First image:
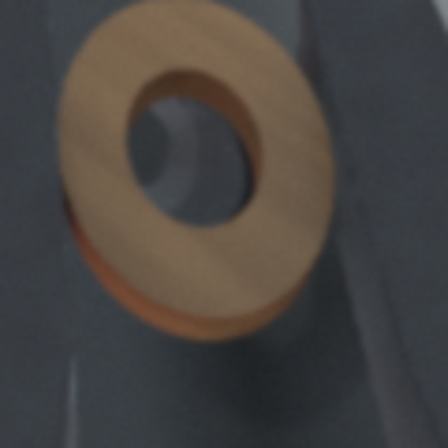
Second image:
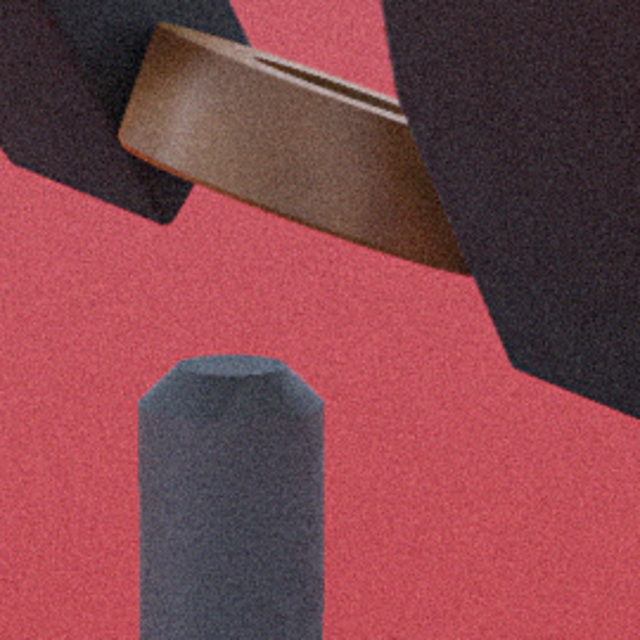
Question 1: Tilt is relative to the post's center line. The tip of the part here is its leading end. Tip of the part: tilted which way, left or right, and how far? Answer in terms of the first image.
15° to the left

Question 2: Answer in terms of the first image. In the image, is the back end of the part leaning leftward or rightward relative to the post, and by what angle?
Rightward, 15°

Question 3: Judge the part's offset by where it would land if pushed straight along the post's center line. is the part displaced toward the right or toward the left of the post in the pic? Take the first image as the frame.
toward the right

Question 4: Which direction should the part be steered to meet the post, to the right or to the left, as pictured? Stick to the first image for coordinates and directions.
It should be steered to the left.

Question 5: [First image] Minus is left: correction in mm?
-5.3 mm

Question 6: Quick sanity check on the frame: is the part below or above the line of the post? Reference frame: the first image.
Below

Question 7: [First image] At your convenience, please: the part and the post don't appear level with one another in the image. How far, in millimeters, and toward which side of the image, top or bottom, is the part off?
Toward the bottom, 2.4 mm

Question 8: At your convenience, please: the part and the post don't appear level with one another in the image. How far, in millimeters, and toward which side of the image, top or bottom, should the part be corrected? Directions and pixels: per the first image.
Toward the top, 2.4 mm

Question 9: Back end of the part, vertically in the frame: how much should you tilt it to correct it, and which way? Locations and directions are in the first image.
12°, down

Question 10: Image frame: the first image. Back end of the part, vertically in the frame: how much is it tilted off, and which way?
12°, up

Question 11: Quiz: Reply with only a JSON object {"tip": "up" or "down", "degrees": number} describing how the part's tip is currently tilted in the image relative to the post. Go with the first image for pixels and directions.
{"tip": "down", "degrees": 12}
